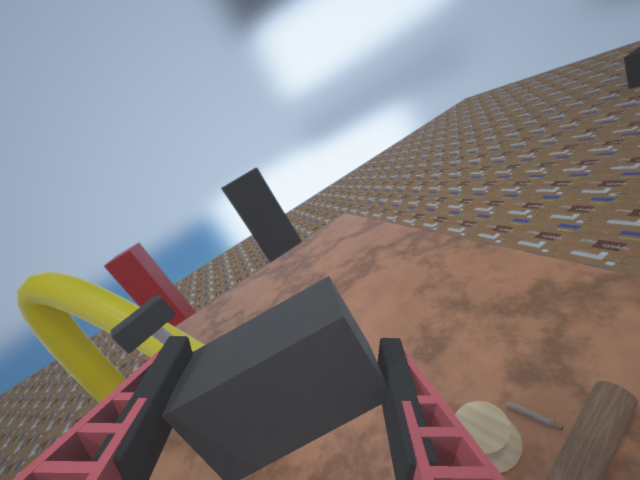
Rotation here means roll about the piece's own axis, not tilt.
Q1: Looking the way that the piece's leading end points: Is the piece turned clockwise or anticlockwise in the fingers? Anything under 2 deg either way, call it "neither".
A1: Anticlockwise

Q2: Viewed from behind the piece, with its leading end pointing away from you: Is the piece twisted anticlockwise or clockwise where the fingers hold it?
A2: Anticlockwise
